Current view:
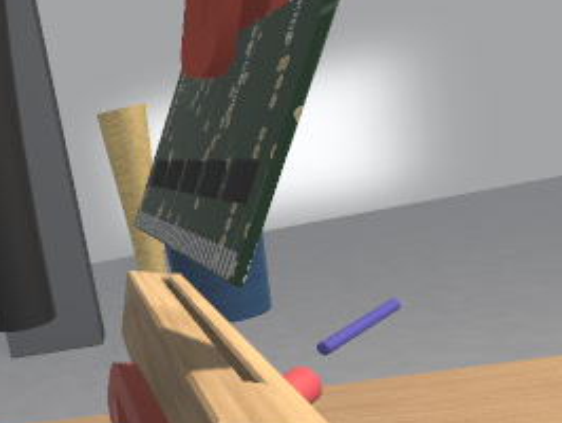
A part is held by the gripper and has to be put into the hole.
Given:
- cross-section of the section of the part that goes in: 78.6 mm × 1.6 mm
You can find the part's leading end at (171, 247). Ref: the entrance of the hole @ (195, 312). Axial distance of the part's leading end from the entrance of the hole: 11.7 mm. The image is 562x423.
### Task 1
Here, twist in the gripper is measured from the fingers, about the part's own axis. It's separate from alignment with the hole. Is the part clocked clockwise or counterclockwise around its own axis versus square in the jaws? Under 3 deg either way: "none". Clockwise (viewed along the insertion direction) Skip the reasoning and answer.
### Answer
clockwise
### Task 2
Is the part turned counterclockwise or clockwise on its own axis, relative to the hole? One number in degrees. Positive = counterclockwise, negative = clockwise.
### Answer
2.7
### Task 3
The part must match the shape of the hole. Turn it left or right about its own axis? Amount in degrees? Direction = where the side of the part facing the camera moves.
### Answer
left, 2.7 deg
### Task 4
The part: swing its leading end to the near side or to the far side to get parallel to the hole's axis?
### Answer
far side
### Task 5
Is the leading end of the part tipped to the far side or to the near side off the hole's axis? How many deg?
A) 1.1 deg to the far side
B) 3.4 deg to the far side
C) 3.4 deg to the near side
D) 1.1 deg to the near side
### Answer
C
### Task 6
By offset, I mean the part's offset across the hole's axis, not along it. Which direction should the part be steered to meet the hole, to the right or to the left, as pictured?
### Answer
It should be steered to the right.
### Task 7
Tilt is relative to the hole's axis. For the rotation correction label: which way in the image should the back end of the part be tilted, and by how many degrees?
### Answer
Left, 11.1°
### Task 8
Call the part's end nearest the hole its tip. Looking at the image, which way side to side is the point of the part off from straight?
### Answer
Left
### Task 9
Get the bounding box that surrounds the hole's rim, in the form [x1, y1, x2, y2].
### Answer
[160, 276, 258, 378]
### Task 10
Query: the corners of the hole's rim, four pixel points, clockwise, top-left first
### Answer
(160, 276), (169, 277), (258, 378), (243, 377)
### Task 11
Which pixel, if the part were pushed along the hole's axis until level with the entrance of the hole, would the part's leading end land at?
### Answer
(164, 310)
